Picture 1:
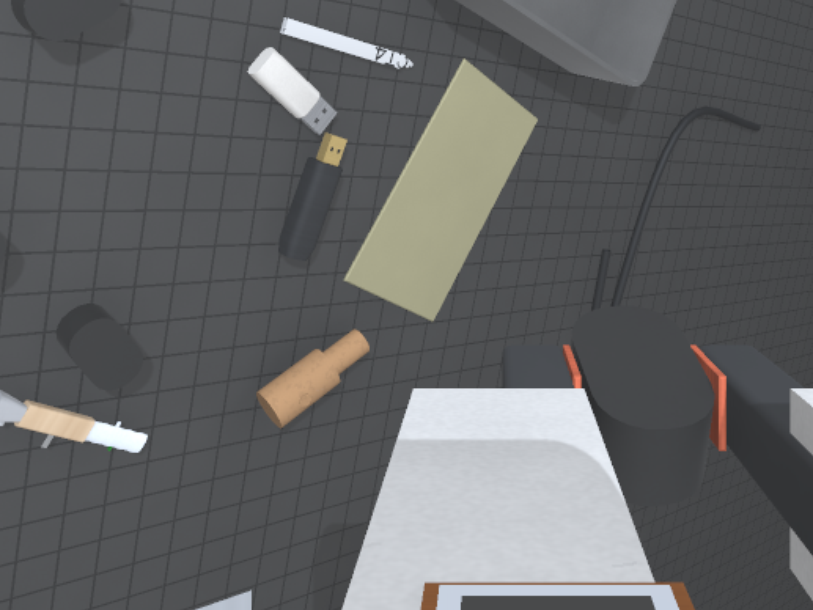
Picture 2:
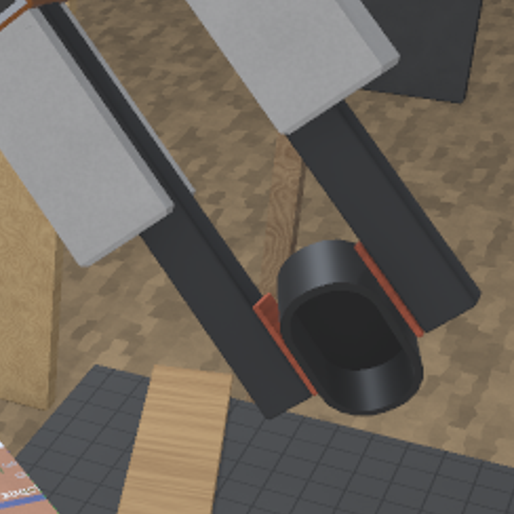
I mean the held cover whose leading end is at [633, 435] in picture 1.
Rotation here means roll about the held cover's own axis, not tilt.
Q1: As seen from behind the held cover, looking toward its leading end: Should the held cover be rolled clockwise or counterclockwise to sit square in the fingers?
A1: clockwise
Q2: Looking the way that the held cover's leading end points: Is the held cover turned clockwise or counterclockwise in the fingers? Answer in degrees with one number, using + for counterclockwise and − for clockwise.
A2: 8.0
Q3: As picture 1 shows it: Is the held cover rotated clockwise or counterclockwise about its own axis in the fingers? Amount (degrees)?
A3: 8.0° counterclockwise
